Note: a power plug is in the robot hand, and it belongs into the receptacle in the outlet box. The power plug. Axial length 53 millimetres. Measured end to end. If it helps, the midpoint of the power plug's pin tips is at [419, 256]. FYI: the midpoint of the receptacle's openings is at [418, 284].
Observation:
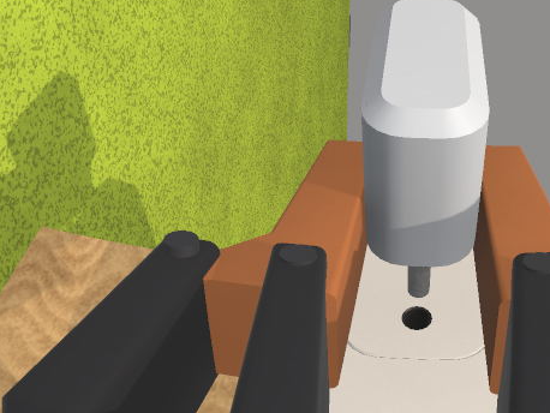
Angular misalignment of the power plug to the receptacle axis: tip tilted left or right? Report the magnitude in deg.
0.0 degrees

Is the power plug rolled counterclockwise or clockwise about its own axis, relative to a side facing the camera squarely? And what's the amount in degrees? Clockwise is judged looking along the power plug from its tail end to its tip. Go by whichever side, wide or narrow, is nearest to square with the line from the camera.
0.0 degrees

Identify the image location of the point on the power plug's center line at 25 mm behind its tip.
[423, 171]

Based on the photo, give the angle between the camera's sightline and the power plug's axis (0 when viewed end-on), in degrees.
40.0

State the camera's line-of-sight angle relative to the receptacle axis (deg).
37.5

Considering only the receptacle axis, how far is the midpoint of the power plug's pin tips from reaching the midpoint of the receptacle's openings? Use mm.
10 mm

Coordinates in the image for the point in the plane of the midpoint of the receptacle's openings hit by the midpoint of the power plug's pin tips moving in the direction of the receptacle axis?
[418, 285]

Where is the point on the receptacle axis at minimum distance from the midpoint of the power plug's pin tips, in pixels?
[419, 255]
